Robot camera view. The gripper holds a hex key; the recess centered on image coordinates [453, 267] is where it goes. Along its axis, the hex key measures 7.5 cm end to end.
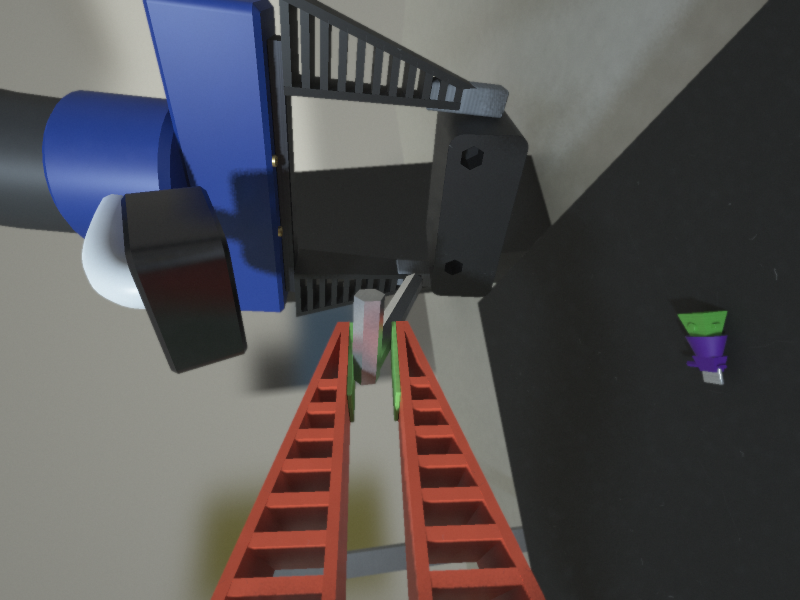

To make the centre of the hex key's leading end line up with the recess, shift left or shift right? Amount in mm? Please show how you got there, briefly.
Tip at (414, 281), recess at (453, 267)
Gap along the axis ≈ 5.7 mm
Pushed straight in, it lands at (414, 274)
Its miss has a component of 39.7 px left
Scale that way ≈ 2.07 px/mm
Offset = 39.7 / 2.07 = 19.2 mm
Final answer: 19.2 mm right

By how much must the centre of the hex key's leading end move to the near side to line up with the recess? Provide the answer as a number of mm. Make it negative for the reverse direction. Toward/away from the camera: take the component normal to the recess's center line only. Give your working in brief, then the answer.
Tip at (414, 281), recess at (453, 267)
Gap along the axis ≈ 5.7 mm
Pushed straight in, it lands at (414, 274)
Its miss has a component of 2.7 px to the far side
Scale that way ≈ 1.63 px/mm
Offset = 2.7 / 1.63 = 1.7 mm
Final answer: 1.7

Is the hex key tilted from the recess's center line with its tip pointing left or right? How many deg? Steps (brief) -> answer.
Tip at (414, 281)
50 mm back along its center line: (384, 333)
If it were straight, that would be at (416, 364)
The difference has a component of 26.9 px left
At about 2.69 px/mm, that's 26.9 / 2.69 = 10.0 mm
Its rear end leans asin(10.0 / 50) = 12° that way, so its tip points right
Final answer: 12° right

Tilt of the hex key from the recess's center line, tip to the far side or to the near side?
far side
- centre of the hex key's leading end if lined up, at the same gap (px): (454, 274)
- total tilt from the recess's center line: 21°
